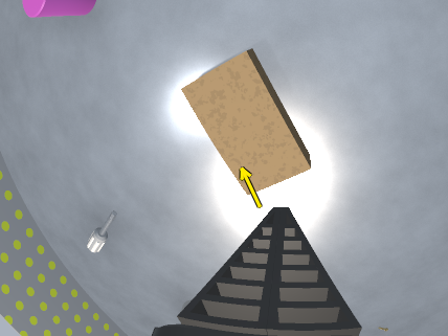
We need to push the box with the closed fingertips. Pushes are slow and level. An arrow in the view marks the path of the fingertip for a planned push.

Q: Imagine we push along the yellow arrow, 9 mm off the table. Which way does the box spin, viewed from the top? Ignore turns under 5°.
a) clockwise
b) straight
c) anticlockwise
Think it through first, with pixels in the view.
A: The push goes from [259, 206] to [242, 169].
In the view, it goes mostly up.
The center of mass is at [248, 124].
The push's line passes left of the center of mass.
Pushing up, left of the center of mass, turns it clockwise.
Answer: a
